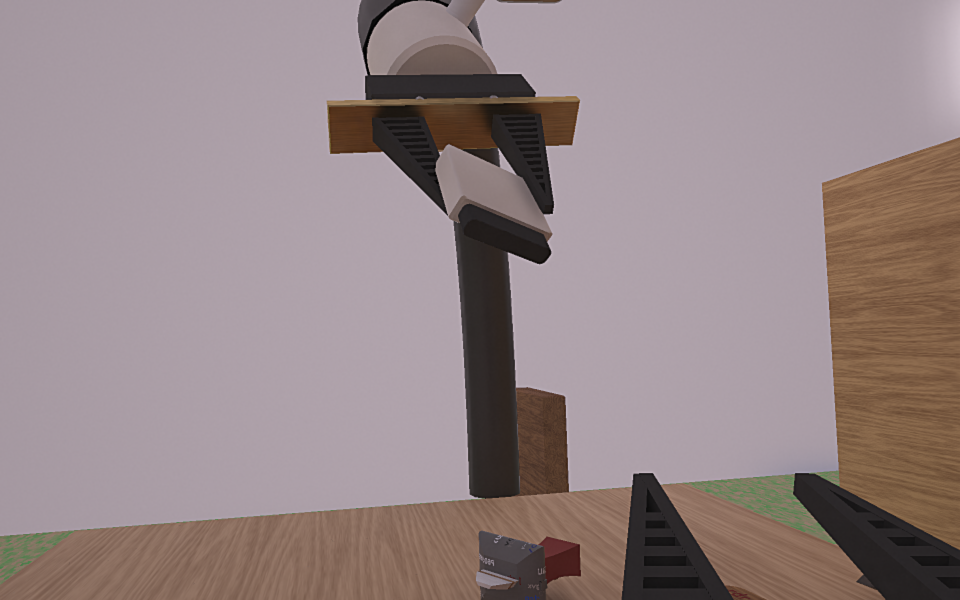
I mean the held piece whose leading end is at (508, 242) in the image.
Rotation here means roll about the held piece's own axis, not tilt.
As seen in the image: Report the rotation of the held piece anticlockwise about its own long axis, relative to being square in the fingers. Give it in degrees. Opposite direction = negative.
-26
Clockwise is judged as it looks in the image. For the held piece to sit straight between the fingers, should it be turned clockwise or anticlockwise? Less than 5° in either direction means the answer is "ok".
Anticlockwise
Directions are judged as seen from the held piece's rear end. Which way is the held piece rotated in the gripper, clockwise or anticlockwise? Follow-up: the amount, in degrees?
Anticlockwise, 26°
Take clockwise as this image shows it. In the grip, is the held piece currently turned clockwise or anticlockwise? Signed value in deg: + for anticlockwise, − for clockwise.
-26
